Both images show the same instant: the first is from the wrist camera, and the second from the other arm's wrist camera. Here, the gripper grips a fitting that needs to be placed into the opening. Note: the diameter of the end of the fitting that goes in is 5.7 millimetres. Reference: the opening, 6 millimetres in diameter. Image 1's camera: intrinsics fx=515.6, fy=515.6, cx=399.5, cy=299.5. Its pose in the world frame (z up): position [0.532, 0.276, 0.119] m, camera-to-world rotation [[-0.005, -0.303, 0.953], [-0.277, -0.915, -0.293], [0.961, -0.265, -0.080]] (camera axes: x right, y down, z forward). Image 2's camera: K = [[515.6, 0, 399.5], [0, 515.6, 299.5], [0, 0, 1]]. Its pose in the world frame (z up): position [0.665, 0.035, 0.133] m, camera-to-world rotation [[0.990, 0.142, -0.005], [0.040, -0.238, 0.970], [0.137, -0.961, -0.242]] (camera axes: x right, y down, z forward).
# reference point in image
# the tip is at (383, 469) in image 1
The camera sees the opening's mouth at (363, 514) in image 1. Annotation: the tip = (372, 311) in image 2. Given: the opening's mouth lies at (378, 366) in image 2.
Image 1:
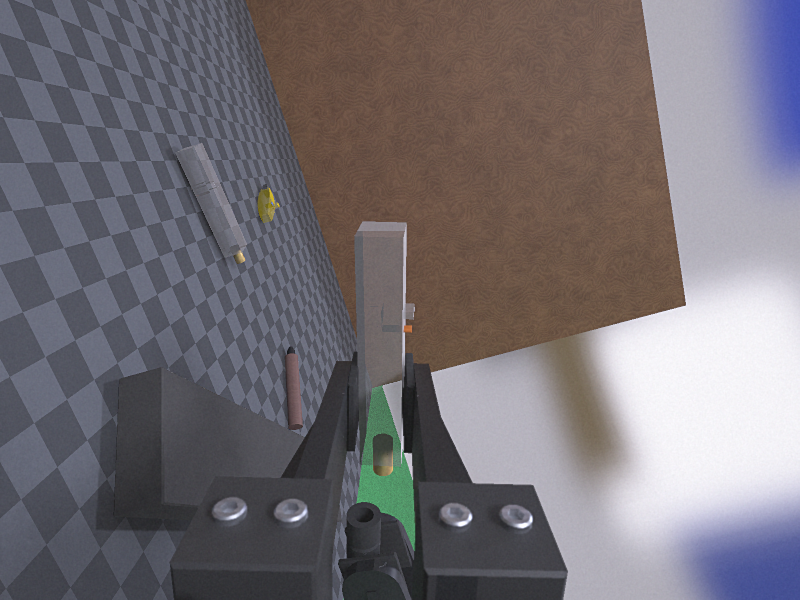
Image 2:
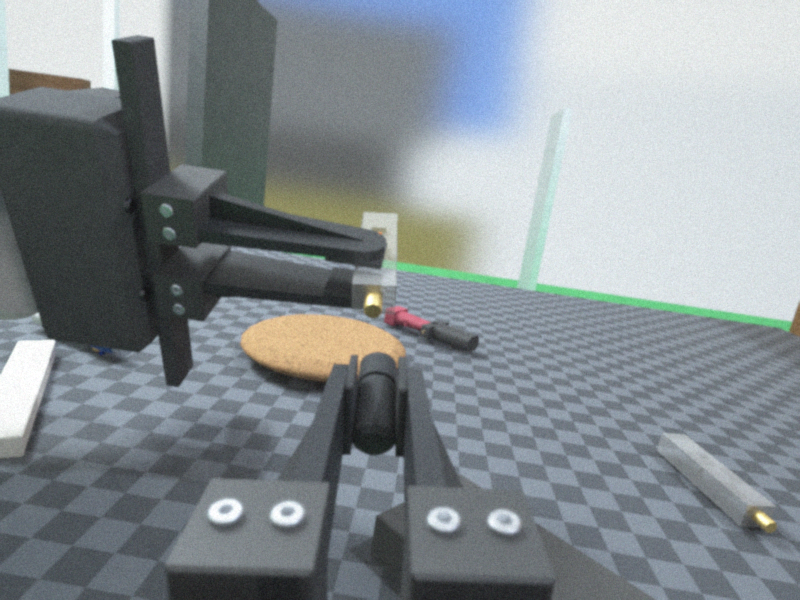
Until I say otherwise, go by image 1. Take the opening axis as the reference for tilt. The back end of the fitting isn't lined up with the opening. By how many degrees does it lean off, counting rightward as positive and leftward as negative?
-2°
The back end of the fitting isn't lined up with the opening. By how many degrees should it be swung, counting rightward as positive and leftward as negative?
+2°
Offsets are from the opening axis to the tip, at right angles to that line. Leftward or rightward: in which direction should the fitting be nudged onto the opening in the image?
Leftward
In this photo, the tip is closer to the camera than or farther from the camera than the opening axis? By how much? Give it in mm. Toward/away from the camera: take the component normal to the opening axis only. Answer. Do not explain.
closer, 3.1 mm
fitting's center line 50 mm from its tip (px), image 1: (382, 307)
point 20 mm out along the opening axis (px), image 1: (364, 461)
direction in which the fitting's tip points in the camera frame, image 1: [-0.01, 0.93, 0.38]
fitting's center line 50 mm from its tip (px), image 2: (378, 244)
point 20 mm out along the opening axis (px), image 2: (380, 325)
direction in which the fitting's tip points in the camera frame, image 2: [0.00, 0.51, -0.86]
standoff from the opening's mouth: 19.9 mm
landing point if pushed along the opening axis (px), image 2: (369, 350)
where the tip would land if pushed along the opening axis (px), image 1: (381, 523)
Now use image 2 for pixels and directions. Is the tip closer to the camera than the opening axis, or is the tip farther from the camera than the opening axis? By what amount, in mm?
closer, 5.5 mm
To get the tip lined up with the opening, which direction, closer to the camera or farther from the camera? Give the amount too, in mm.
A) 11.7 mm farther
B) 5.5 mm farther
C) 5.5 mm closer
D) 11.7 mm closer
B
